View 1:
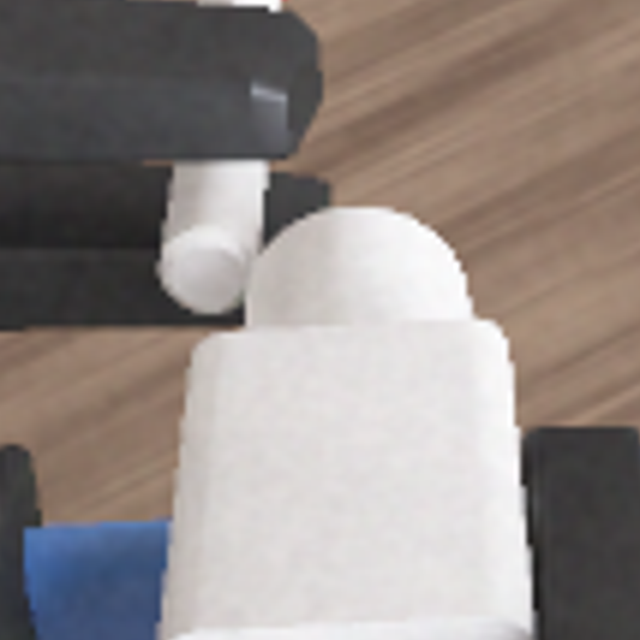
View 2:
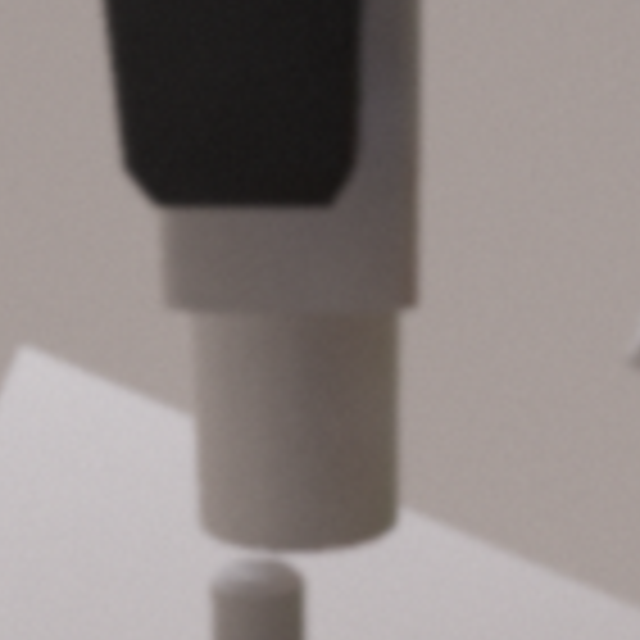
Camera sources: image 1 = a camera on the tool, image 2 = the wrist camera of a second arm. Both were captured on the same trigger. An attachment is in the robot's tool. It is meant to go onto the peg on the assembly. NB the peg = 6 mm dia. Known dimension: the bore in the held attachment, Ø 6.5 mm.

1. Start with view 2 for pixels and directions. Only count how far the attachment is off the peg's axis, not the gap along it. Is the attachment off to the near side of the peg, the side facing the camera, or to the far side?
far
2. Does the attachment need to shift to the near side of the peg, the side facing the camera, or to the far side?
near
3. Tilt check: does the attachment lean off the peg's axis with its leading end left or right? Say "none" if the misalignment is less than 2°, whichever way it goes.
none
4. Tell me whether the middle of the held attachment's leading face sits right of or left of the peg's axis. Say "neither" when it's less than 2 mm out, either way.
right
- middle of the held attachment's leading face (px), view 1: [357, 302]
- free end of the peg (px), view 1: [208, 277]
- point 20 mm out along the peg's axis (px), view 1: [187, 464]
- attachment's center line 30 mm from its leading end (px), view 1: [355, 606]
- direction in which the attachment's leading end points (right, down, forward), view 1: [0.00, -0.61, 0.79]
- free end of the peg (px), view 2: [256, 568]
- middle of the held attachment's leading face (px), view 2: [299, 523]
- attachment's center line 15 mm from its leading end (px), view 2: [294, 293]
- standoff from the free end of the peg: 0.1 mm
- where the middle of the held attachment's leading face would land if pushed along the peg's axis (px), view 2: [299, 525]
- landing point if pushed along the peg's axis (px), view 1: [357, 300]
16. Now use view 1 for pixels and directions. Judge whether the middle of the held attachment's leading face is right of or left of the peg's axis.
right
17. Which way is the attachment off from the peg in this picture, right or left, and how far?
Right, 9.1 mm
